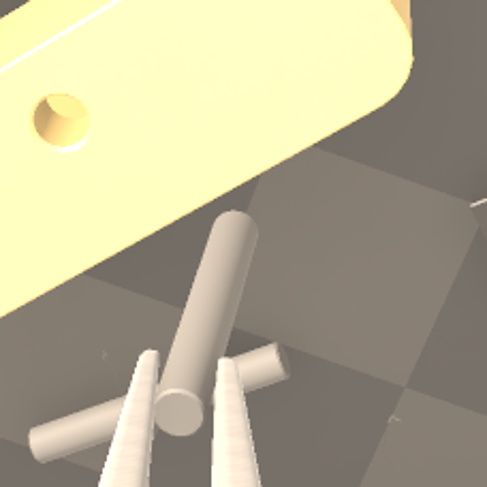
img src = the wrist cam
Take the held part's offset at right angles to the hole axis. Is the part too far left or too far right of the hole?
right

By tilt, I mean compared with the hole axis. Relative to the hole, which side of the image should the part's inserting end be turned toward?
Left

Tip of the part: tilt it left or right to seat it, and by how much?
Left by 4°

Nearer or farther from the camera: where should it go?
nearer

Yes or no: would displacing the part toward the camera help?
Yes
